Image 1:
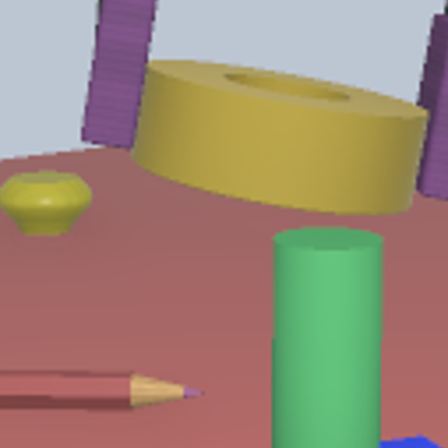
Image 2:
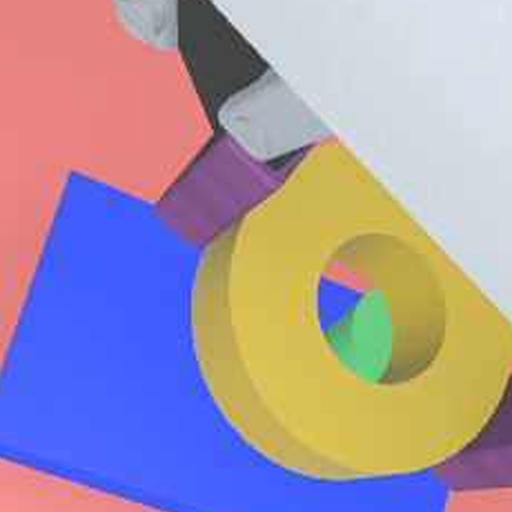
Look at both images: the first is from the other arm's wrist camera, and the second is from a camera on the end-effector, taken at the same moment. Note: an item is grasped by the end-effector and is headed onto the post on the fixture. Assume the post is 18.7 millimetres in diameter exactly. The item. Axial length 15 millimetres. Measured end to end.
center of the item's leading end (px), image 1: [270, 180]
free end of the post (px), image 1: [328, 238]
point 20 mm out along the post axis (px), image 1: [329, 121]
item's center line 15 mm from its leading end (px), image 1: [287, 87]
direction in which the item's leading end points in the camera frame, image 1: [-0.17, 0.97, 0.16]
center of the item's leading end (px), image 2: [334, 330]
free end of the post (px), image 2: [403, 335]
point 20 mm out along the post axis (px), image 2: [457, 294]
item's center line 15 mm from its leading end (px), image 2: [383, 309]
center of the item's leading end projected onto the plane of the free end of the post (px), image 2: [308, 353]
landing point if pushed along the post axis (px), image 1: [270, 256]
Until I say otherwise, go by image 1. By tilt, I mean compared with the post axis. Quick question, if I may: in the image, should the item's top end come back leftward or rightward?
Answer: It should come back 10° leftward.
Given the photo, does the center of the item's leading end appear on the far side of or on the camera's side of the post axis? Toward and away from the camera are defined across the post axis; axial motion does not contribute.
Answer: camera's side
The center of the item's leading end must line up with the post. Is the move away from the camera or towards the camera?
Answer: away
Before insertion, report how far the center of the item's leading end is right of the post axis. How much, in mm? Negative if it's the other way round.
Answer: -9.5
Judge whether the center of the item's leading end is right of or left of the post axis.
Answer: left
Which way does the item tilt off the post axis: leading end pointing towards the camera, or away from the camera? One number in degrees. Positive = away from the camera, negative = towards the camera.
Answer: 0
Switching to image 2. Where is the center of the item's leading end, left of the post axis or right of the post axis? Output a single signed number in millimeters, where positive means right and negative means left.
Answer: -16.9
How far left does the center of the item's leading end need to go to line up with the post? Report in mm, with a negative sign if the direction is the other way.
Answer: -16.9
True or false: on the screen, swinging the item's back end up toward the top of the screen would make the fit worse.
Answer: False
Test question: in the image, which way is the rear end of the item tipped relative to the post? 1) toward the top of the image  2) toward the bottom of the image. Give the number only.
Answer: 2
